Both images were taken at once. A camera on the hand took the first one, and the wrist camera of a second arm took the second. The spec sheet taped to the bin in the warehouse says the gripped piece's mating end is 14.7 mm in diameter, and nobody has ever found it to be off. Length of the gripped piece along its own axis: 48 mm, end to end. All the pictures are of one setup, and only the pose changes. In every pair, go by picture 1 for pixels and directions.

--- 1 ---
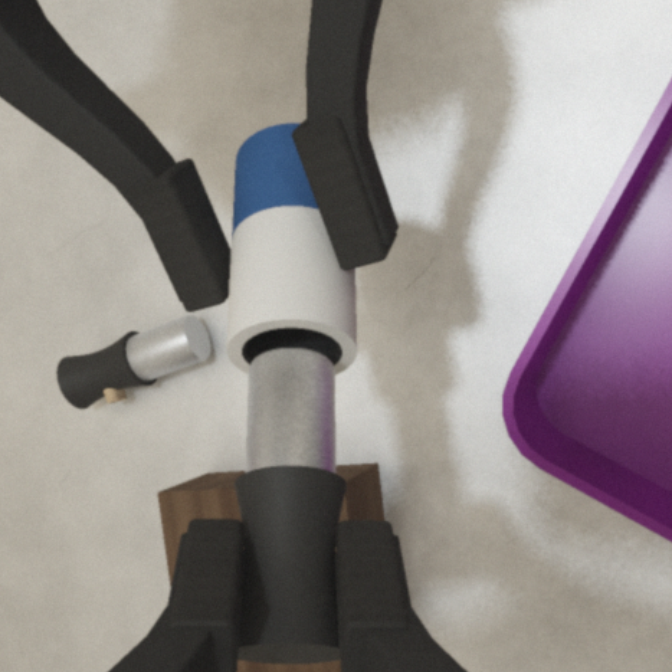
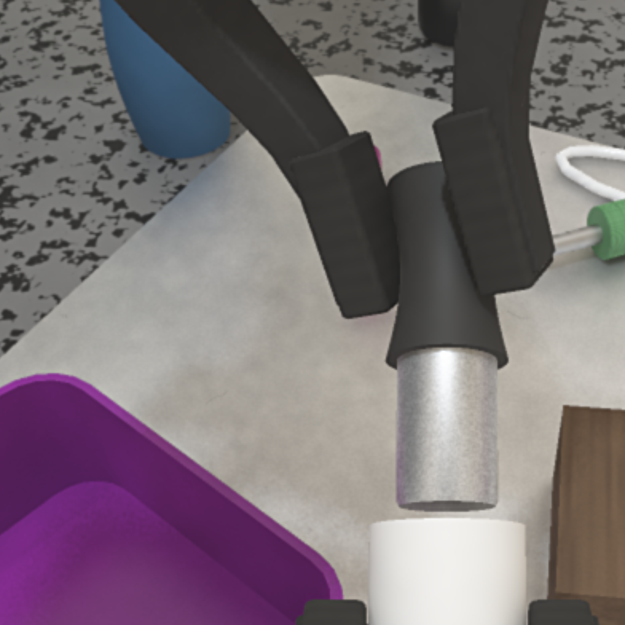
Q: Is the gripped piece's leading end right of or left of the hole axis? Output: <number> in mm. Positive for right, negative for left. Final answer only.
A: 0.0
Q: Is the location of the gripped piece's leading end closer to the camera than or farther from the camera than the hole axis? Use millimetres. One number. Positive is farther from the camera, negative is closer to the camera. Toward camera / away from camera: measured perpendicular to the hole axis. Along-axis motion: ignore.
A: 0.0
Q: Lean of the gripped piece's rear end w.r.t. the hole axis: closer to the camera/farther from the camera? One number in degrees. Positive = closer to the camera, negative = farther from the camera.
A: 0
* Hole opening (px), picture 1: (292, 353)
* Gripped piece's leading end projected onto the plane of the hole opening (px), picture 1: (292, 353)

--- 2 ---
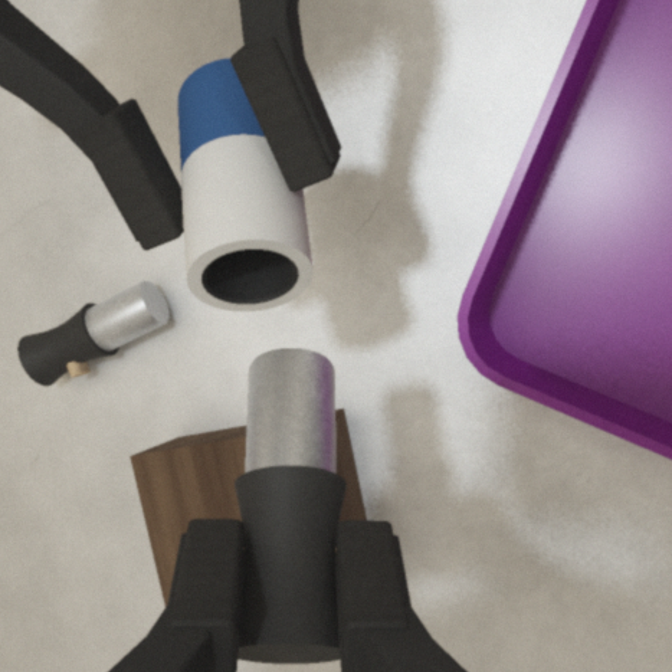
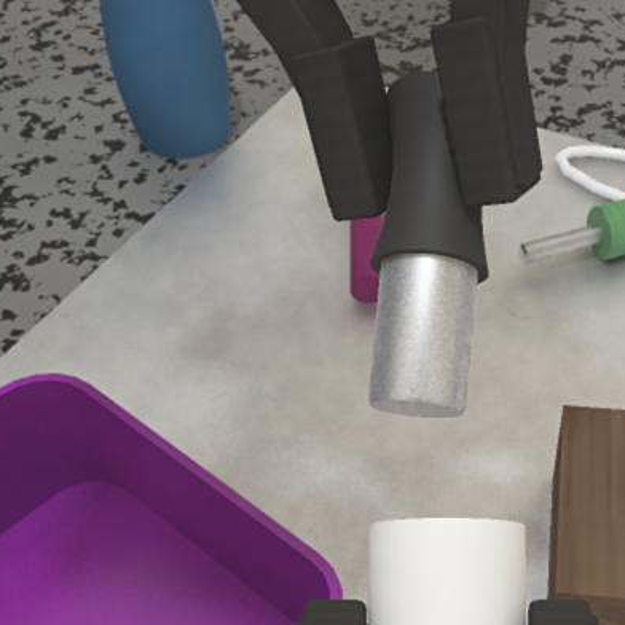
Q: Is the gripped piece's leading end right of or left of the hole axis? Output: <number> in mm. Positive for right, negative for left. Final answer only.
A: +5.7
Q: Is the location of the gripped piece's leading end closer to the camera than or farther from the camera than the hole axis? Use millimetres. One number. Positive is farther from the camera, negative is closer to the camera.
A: +1.5
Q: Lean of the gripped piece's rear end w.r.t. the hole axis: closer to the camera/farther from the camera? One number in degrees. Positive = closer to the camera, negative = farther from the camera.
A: 0
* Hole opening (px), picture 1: (250, 278)
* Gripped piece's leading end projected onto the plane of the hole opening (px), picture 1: (282, 279)

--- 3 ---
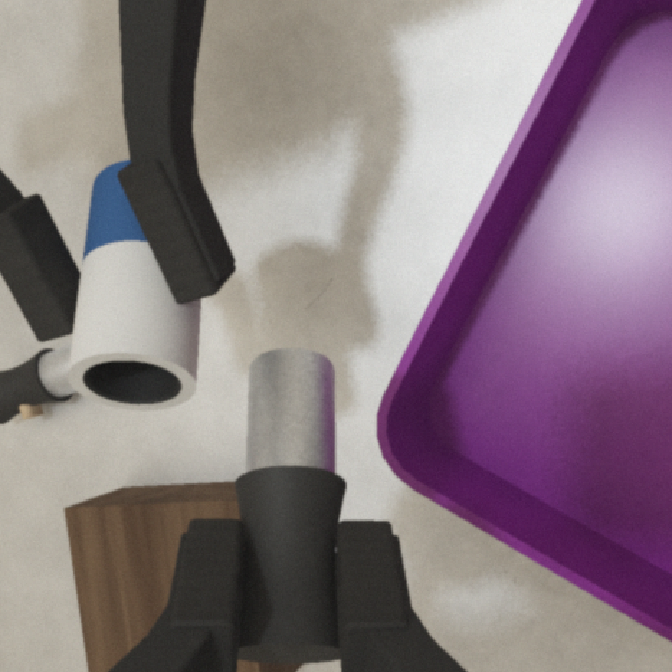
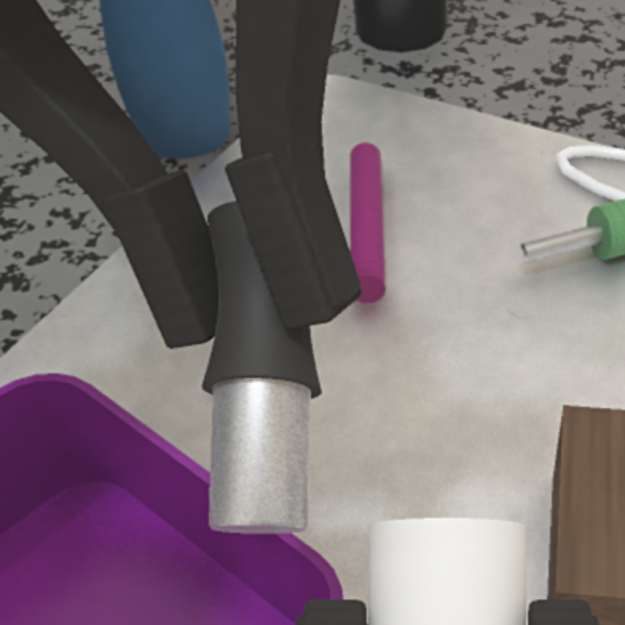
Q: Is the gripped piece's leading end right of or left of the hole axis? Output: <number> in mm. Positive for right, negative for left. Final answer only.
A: +27.3
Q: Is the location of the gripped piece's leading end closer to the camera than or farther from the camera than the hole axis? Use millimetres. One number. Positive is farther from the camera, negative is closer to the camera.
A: -9.7
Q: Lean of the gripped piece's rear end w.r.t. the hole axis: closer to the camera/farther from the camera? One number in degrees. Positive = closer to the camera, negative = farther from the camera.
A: 0
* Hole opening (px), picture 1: (132, 383)
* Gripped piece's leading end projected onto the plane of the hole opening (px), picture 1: (291, 367)
